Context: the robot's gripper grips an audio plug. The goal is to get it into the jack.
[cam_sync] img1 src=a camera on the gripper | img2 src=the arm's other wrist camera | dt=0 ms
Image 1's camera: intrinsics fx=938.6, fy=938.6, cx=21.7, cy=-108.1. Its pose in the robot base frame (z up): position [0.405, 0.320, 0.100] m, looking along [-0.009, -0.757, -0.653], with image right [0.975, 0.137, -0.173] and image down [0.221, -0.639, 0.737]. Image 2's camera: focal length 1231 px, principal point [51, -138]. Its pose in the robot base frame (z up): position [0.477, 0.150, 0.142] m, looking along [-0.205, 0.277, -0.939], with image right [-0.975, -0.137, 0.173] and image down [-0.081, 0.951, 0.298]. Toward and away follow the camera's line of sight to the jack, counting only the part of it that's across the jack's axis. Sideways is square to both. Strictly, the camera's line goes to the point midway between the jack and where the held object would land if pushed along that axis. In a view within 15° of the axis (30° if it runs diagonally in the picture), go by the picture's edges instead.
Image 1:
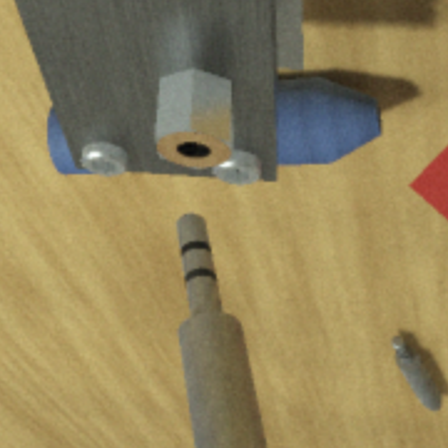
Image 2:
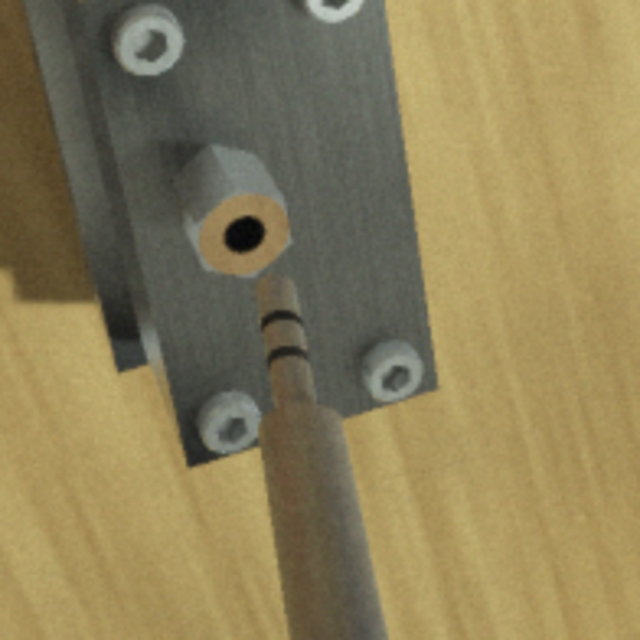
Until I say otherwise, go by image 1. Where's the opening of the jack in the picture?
[193, 149]

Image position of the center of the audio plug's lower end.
[190, 219]

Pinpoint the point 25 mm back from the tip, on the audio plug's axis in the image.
[229, 437]

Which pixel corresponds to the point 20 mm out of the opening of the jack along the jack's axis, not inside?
[183, 316]

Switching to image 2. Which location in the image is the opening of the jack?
[244, 234]

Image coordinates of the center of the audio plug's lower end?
[273, 282]

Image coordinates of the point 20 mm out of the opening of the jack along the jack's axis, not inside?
[322, 378]

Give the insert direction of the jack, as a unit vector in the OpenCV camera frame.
[-0.17, -0.30, 0.94]

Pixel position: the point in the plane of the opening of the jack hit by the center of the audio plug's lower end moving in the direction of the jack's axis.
[243, 227]

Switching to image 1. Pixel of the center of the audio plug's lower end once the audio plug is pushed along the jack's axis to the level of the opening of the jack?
[194, 153]

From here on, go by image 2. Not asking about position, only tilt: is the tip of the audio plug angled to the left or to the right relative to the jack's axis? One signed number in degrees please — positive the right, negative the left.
+16

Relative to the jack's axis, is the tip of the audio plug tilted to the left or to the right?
right

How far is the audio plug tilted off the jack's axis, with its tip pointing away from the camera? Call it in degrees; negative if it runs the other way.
-10

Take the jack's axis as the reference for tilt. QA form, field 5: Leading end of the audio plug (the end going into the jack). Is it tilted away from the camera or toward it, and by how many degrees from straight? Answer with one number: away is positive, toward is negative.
-10°

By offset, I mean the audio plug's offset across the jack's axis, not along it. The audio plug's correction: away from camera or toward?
Away from the camera.

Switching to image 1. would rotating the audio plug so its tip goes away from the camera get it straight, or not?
no
